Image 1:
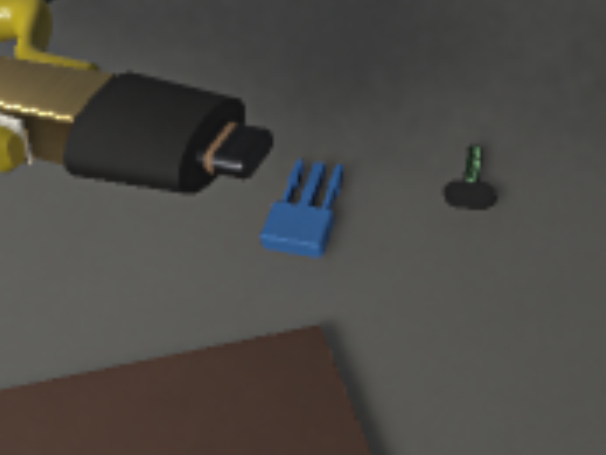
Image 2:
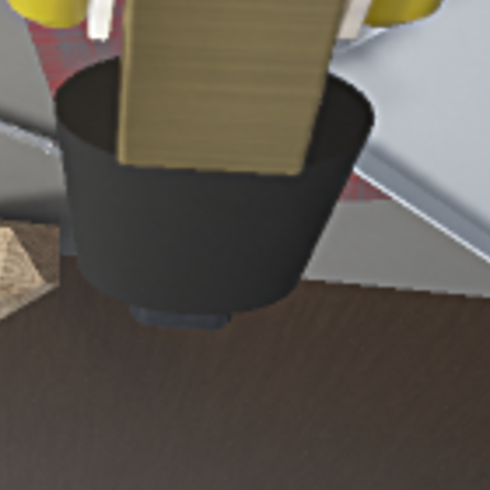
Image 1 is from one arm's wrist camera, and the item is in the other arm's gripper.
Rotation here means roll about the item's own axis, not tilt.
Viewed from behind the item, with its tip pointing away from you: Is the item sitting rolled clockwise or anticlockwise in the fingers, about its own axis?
clockwise
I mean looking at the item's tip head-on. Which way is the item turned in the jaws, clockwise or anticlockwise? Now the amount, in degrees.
8° anticlockwise
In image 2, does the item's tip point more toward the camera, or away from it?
away
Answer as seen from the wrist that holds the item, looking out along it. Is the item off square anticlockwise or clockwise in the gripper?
clockwise
